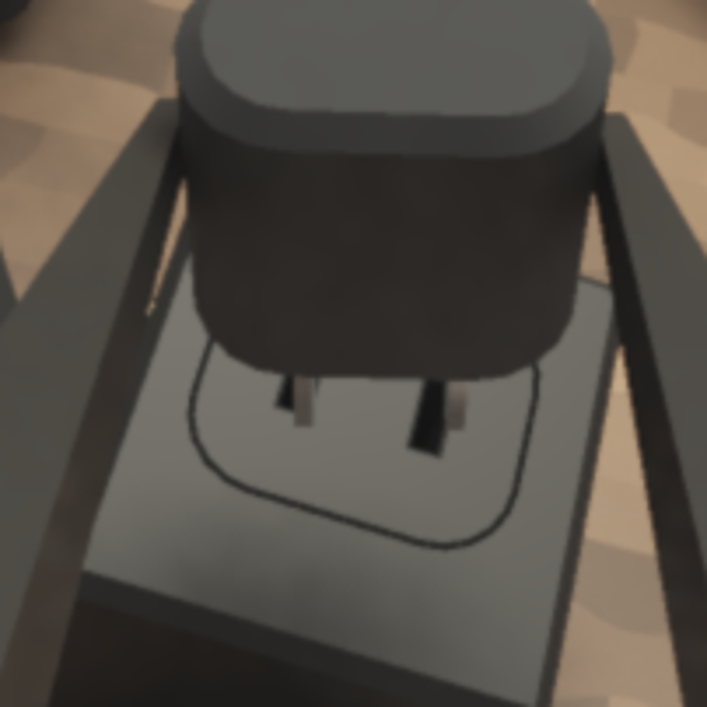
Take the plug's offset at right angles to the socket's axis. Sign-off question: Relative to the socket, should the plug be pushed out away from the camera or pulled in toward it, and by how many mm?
Out away from the camera, 8.0 mm

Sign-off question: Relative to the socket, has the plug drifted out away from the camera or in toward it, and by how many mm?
In toward the camera, 8.0 mm

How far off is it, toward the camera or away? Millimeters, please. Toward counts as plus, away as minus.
+8.0 mm

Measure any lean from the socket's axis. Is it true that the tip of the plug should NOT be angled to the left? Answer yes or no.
no

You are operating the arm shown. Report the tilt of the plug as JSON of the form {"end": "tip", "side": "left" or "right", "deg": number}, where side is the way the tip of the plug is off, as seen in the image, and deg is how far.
{"end": "tip", "side": "right", "deg": 10}

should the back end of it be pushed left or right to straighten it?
right

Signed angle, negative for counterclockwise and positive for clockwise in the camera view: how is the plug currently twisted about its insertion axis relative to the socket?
-12°

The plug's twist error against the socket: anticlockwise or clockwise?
The twist error is anticlockwise.
